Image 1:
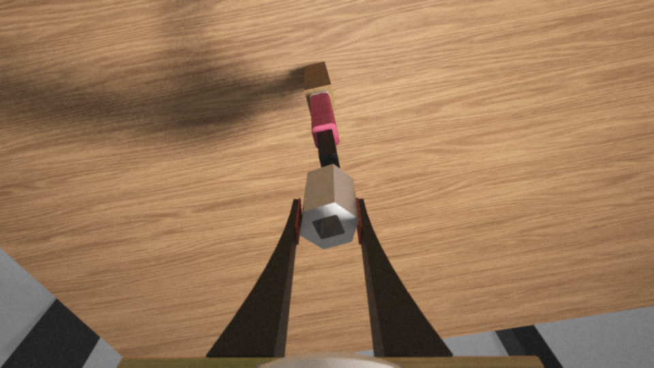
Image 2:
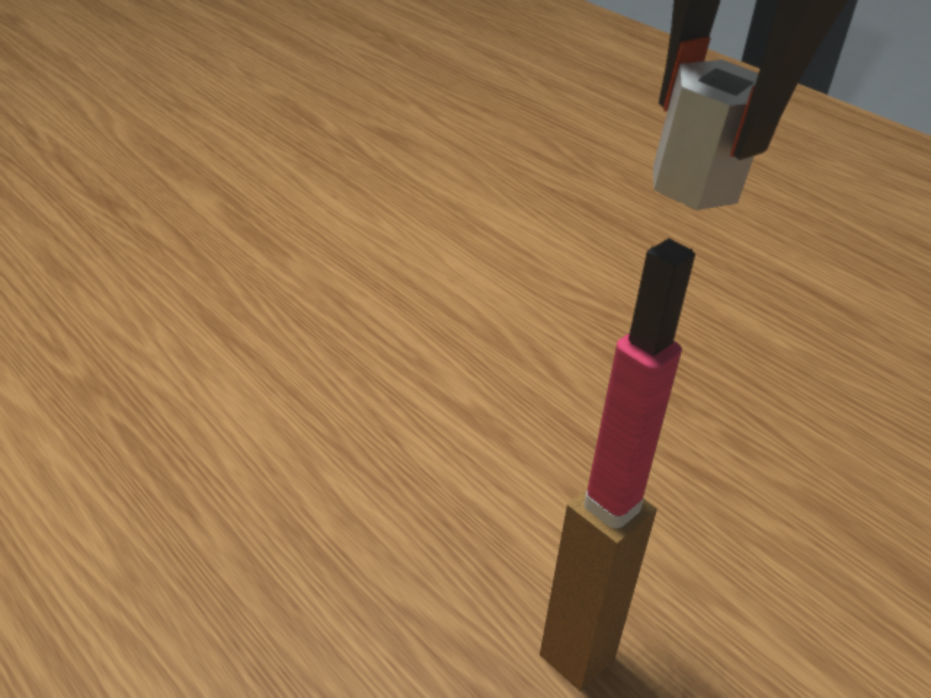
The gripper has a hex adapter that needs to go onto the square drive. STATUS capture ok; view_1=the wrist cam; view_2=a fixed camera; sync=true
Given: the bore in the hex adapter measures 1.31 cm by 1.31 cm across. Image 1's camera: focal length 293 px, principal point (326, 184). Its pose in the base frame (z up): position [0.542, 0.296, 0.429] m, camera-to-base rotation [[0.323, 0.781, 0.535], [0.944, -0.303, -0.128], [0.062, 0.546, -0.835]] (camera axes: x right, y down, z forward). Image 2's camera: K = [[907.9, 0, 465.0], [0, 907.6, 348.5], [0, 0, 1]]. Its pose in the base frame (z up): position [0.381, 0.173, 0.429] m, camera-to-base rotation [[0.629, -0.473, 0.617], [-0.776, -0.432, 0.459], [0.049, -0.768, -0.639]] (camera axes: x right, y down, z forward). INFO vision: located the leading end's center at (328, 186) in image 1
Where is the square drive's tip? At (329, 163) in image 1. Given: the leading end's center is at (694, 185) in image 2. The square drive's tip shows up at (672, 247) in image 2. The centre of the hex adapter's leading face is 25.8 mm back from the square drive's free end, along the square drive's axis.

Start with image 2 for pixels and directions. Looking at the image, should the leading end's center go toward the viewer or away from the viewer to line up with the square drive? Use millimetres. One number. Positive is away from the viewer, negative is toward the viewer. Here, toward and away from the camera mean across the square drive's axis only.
1
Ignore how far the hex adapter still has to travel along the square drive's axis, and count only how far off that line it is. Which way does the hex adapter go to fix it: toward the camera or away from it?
Away from the camera, 1 mm.
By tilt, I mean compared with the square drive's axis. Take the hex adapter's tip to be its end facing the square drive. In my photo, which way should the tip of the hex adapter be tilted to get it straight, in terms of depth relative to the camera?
Toward the camera
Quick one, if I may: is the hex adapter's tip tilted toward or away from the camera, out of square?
Away
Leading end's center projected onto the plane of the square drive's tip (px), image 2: (678, 251)
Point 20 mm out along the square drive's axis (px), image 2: (684, 197)
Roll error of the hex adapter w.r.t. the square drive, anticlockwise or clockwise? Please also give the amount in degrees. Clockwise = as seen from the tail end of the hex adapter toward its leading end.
Anticlockwise, 8 deg
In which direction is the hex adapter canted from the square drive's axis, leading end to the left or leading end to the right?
Left
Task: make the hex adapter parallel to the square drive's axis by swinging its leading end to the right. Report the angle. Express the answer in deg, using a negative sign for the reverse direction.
3
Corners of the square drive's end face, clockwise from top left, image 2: (651, 246), (669, 236), (693, 248), (675, 259)
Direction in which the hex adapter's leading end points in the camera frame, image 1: [0.00, -0.56, 0.83]
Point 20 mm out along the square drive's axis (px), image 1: (332, 179)
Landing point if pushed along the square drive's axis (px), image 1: (325, 164)
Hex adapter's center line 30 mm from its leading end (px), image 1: (328, 218)
